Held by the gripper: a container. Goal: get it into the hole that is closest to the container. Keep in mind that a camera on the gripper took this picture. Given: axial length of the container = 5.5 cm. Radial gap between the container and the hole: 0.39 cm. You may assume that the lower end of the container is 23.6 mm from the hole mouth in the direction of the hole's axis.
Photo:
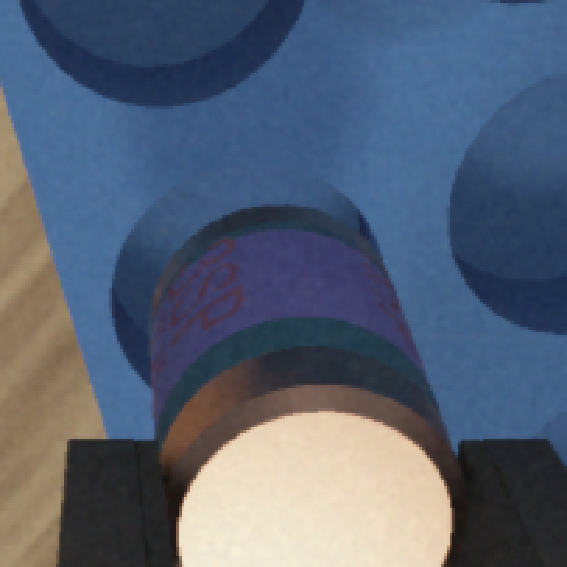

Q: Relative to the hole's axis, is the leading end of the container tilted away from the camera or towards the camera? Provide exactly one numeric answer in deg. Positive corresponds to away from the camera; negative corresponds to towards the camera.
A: -1
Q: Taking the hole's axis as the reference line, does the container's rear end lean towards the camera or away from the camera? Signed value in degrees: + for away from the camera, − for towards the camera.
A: 1
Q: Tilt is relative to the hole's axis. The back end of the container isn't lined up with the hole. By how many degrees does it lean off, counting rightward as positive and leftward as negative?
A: -2°
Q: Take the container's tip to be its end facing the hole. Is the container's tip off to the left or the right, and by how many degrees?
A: The right, 2°
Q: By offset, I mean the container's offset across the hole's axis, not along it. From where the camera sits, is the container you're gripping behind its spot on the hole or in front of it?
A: In front
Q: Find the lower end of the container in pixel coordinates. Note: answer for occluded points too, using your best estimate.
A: (270, 315)
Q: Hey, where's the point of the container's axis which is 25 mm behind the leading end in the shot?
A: (287, 401)
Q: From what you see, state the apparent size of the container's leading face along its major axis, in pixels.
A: 215
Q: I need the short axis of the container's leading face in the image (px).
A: 194
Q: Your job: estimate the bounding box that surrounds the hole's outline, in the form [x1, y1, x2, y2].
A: [111, 163, 384, 419]
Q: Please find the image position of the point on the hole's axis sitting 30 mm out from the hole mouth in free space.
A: (272, 383)
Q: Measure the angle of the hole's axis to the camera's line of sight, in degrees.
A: 23
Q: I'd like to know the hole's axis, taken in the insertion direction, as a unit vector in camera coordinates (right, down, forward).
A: [0.00, -0.50, 0.87]
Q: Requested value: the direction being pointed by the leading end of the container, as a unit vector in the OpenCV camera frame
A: [0.04, -0.52, 0.85]
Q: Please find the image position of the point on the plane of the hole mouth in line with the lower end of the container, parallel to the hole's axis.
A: (251, 252)
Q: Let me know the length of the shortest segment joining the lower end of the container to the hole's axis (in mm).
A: 7
